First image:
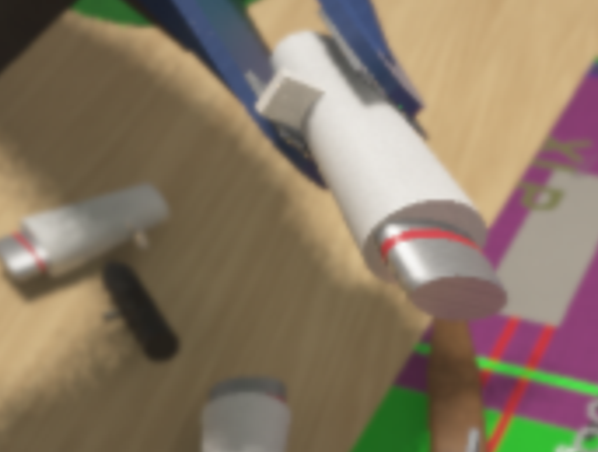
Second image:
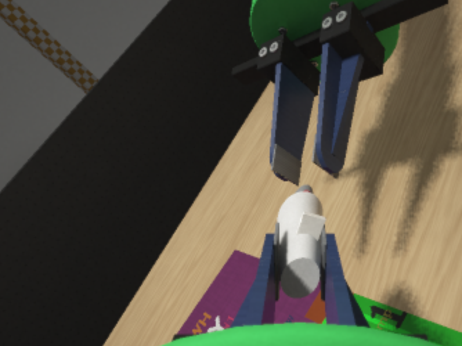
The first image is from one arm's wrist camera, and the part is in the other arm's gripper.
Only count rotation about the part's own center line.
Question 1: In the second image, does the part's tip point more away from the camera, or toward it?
away
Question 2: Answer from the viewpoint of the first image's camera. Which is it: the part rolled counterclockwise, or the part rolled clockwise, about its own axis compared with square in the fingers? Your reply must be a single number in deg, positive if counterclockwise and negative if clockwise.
17
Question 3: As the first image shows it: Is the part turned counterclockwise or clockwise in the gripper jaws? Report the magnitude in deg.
counterclockwise, 17°
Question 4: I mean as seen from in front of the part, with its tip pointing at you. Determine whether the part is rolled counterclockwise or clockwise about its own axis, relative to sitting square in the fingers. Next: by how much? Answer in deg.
counterclockwise, 17°
